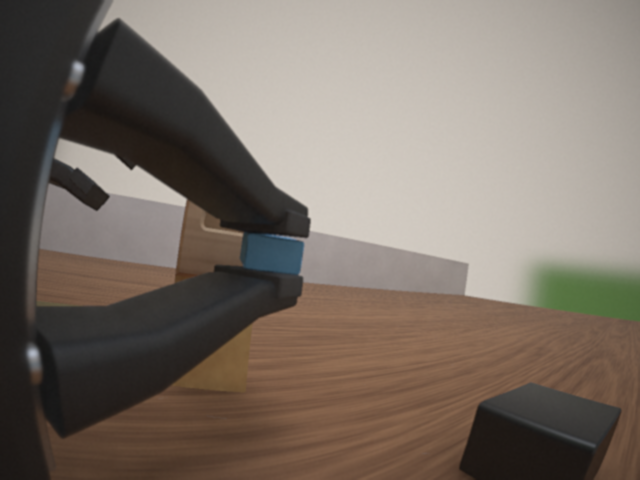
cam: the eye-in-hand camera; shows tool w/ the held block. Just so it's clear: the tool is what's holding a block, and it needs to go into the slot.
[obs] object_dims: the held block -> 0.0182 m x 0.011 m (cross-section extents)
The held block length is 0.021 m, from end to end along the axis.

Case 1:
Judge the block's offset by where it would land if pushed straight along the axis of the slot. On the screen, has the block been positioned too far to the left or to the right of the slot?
It has been positioned too far to the right.

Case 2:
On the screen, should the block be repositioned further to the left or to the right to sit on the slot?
It should be repositioned further to the left.

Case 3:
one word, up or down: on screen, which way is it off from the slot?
down

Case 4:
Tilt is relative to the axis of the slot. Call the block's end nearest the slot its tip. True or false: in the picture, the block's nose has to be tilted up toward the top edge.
False
